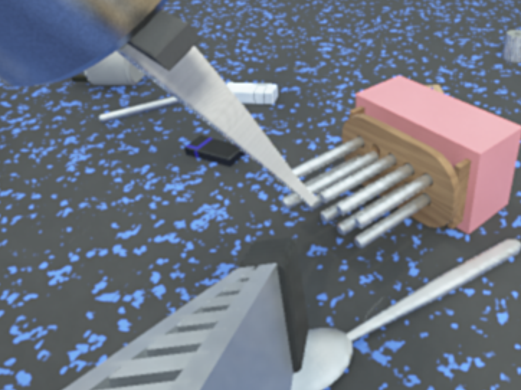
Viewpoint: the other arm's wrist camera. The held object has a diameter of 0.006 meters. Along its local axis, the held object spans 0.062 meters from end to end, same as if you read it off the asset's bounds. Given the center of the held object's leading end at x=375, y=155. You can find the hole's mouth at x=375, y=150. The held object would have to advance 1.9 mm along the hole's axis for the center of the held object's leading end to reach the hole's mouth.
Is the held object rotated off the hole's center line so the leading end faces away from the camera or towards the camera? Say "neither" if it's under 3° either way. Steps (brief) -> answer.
If it were straight, the held object would be seen about 54° from end-on
It's seen about 54° from end-on
Its rear end leans 54 - 54 = 0°
Final answer: neither
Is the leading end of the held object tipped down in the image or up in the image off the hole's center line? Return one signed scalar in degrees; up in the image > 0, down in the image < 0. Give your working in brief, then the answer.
Leading end at x=375, y=155
50 mm back along its center line: x=303, y=193
If it were straight, that would be at x=303, y=193
The difference has a component of 0.0 px down in the image
At about 2.03 px/mm, that's 0.0 / 2.03 = 0.0 mm
Its rear end leans asin(0.0 / 50) = 0° that way
Final answer: 0
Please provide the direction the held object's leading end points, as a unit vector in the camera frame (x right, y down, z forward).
[0.72, -0.37, 0.58]
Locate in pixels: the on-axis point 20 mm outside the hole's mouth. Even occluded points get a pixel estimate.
x=348, y=164
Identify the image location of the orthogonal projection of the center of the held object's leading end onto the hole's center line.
x=372, y=151
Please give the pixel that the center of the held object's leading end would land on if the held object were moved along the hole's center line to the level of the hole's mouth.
x=378, y=154
